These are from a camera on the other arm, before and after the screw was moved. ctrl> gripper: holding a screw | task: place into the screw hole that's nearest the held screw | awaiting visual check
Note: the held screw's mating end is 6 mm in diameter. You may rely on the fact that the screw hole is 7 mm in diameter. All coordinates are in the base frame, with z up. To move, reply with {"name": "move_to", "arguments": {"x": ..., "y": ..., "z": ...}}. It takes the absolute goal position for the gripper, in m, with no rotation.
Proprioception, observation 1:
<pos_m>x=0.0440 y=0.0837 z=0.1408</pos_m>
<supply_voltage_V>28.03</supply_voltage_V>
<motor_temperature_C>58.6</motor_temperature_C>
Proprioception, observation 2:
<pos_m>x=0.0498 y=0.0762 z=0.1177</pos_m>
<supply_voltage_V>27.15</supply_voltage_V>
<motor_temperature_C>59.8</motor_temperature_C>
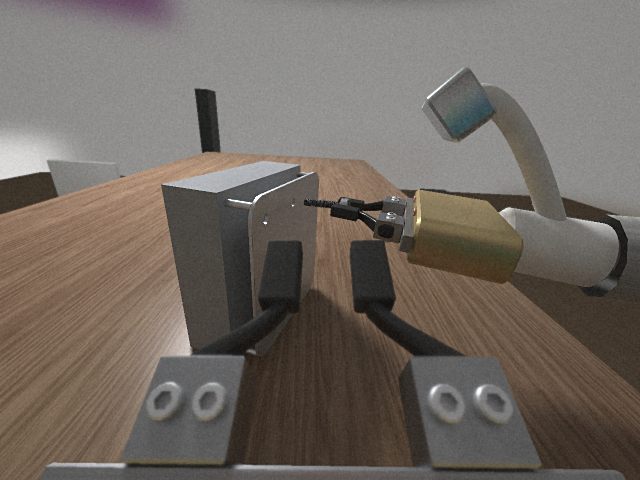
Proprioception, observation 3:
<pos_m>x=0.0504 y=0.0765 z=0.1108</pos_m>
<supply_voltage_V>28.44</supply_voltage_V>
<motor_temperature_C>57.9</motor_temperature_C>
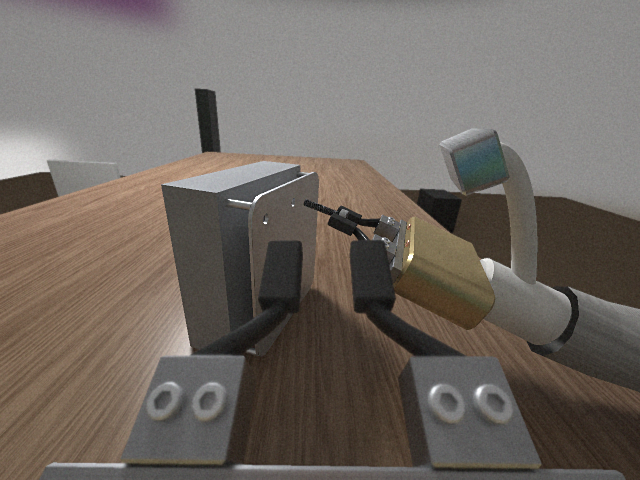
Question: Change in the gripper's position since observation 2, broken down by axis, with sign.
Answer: x=0.0006 y=0.0003 z=-0.0069
